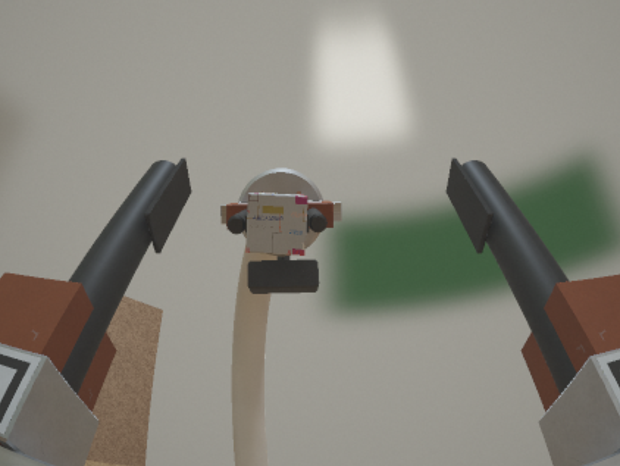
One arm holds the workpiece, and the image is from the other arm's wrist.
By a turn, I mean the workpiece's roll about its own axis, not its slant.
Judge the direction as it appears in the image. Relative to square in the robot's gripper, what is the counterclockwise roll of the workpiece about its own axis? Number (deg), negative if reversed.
-4
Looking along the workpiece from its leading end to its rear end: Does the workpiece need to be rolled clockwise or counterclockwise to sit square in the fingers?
counterclockwise
